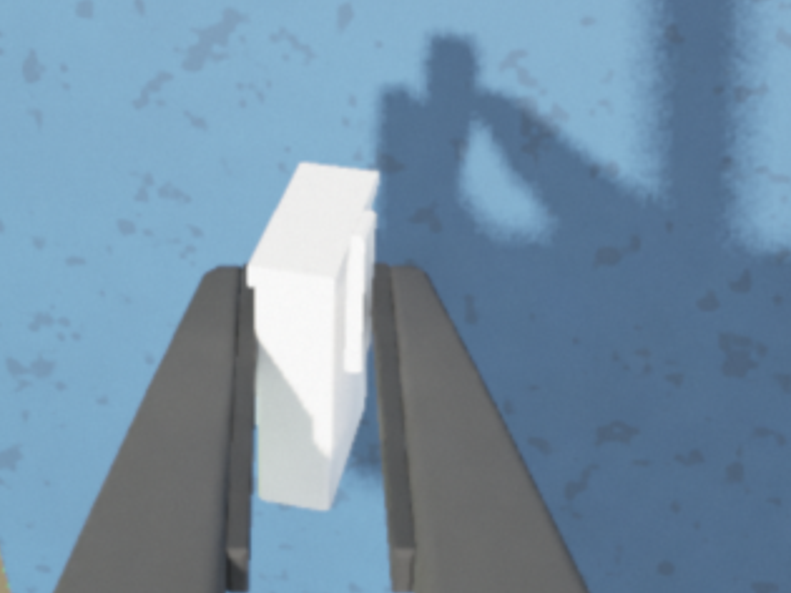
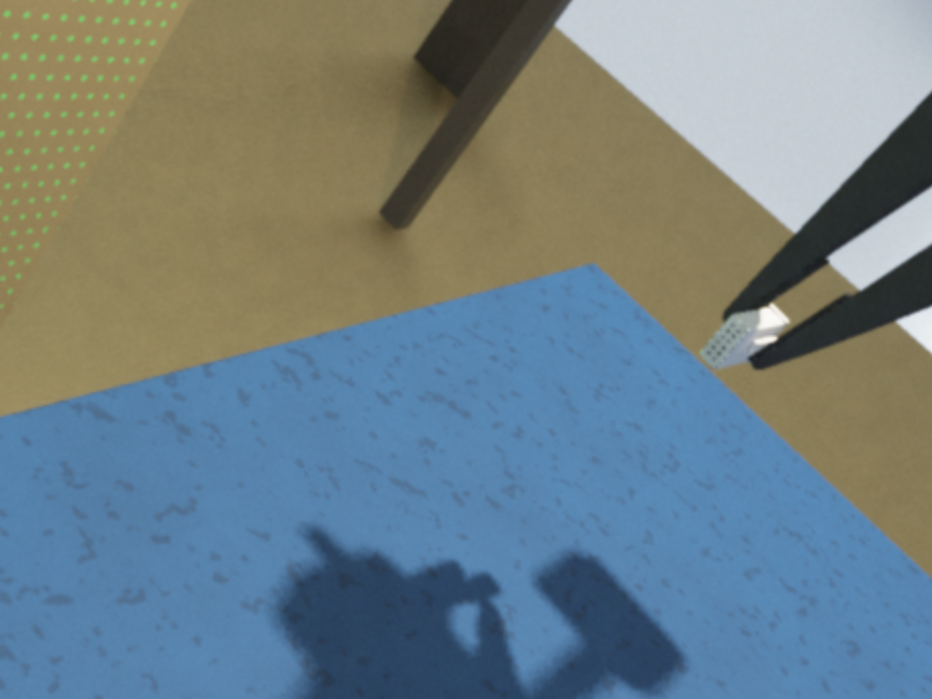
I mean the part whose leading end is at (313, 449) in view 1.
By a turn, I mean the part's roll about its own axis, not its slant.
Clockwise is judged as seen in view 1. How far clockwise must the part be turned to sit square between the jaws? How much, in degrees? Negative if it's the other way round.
-14
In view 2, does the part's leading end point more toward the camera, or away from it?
Toward
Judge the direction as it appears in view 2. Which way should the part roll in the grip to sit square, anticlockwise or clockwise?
Clockwise
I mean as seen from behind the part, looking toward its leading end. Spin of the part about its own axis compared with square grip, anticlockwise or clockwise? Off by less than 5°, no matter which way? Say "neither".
Clockwise
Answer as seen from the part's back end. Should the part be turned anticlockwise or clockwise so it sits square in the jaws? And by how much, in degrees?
Anticlockwise, 14°
